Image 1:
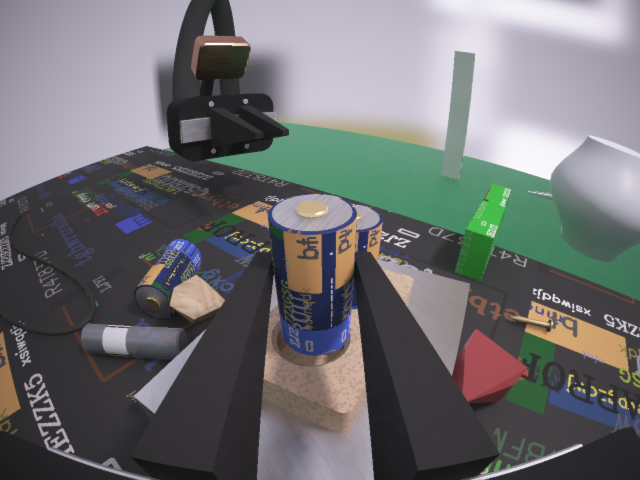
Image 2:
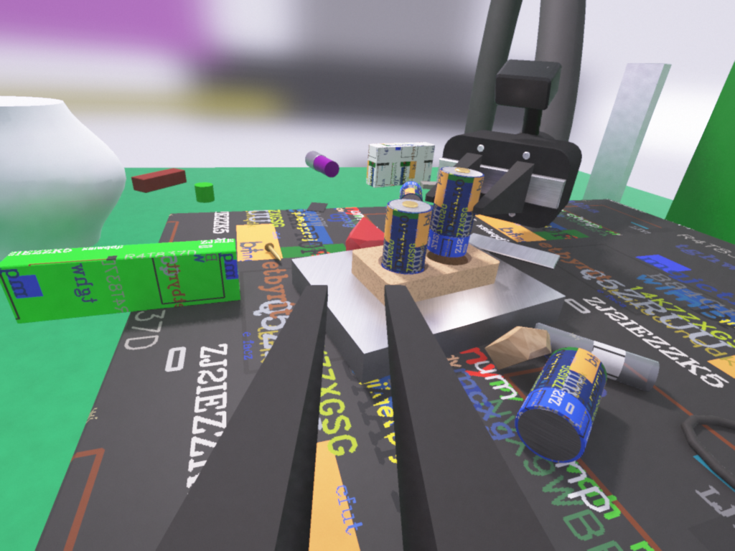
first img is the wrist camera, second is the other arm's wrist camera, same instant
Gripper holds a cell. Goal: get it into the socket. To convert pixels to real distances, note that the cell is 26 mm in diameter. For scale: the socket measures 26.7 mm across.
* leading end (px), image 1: (315, 329)
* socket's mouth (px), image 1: (310, 335)
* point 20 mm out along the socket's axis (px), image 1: (310, 296)
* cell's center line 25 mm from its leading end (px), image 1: (314, 278)
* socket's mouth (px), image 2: (447, 254)
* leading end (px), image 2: (445, 249)
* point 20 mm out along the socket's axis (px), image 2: (452, 225)
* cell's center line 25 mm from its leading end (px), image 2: (453, 212)
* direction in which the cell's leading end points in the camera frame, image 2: [-0.10, 0.89, 0.45]
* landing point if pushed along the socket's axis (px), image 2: (445, 253)
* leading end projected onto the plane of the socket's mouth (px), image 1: (315, 335)
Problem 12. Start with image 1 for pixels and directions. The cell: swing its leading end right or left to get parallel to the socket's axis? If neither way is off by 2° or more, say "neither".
neither
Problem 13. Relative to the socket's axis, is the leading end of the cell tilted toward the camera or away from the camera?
away
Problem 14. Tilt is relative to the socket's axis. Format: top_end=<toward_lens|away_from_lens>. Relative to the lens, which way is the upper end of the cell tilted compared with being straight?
top_end=toward_lens
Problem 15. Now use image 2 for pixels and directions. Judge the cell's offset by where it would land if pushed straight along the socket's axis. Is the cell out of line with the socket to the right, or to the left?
left
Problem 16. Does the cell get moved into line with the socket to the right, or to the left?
right
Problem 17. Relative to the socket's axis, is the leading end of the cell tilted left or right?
left
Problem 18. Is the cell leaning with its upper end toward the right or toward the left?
Its upper end is leaning toward the right.
